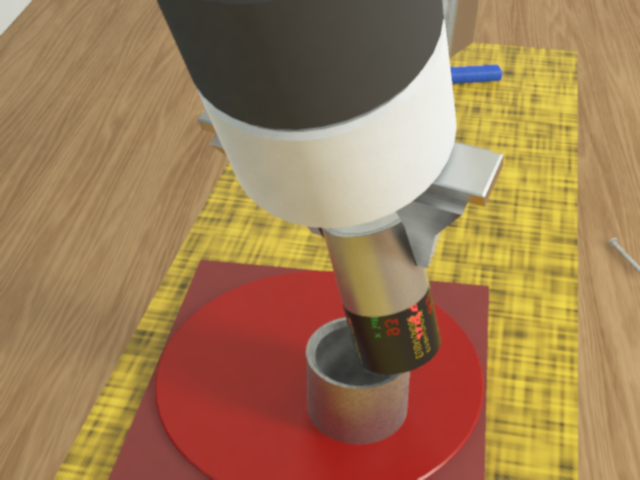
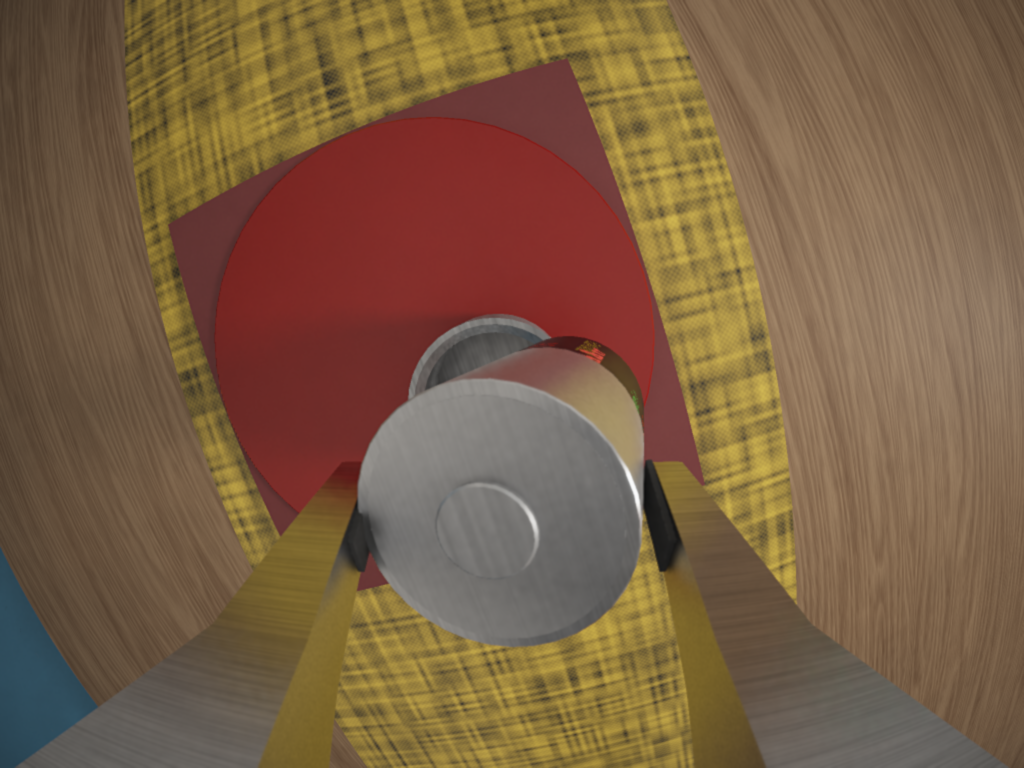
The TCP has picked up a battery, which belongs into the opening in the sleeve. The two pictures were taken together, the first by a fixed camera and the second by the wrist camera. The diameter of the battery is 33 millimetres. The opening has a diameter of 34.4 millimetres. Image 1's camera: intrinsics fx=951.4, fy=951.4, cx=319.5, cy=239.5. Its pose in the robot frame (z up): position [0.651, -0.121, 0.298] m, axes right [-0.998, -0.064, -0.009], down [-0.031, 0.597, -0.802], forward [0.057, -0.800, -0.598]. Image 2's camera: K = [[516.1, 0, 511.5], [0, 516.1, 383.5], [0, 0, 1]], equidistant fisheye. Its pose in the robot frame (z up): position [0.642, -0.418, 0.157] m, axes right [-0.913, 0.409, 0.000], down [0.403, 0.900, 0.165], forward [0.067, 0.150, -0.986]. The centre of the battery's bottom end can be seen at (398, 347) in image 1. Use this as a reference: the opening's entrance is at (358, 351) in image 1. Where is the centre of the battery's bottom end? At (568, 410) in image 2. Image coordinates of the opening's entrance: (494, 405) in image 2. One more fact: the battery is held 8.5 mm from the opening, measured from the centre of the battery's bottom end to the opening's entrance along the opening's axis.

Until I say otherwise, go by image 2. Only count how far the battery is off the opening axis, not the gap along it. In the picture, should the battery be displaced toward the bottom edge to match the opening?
Yes
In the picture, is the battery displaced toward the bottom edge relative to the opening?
No
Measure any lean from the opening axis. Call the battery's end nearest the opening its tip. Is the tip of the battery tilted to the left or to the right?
The tip is tilted to the right.
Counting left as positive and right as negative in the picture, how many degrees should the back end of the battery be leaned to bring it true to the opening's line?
-14.3°
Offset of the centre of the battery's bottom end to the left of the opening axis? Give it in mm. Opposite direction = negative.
-16.6
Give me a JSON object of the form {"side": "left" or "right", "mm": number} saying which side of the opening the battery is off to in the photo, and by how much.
{"side": "right", "mm": 16.6}
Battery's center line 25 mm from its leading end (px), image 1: (385, 294)
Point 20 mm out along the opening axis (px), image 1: (359, 312)
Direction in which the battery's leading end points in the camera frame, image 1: [0.23, 0.84, 0.49]
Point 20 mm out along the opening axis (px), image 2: (491, 426)
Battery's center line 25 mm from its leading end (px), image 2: (548, 441)
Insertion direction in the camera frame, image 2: [0.00, -0.16, 0.99]
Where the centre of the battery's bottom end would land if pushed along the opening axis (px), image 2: (565, 403)
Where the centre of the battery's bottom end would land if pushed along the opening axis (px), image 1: (397, 363)
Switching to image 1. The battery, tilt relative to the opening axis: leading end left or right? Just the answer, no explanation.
Right
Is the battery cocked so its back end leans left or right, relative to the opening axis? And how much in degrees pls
13.2° left
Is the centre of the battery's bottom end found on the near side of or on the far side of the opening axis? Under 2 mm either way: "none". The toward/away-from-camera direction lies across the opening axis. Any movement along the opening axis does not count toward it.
Near side
